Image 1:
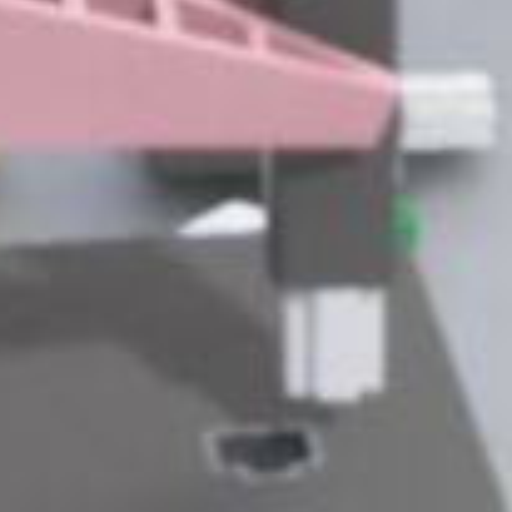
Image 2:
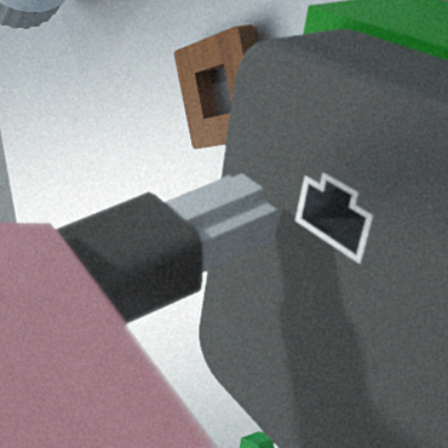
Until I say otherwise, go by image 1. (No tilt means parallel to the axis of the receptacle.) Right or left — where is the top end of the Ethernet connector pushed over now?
It is pushed over to the left.
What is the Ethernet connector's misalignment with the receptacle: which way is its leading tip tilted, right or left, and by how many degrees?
Right, 2 degrees
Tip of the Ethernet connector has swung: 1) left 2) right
2
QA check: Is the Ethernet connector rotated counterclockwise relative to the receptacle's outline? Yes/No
No
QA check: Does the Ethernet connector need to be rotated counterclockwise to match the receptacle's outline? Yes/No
Yes
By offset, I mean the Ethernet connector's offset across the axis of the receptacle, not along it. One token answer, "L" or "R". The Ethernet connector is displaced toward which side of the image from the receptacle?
R
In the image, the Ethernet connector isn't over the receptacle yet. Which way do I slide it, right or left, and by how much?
Left, 8.1 mm
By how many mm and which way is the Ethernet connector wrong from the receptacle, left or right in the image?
8.1 mm right
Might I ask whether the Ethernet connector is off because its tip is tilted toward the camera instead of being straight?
Yes
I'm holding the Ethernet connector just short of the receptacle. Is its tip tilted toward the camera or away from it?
Toward the camera.
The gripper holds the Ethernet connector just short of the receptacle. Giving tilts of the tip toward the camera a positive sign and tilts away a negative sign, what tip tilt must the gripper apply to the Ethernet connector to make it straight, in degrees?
-10°
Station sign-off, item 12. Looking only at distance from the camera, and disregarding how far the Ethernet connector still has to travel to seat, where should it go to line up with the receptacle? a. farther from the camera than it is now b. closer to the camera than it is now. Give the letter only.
b
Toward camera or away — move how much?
2.1 mm toward the camera.
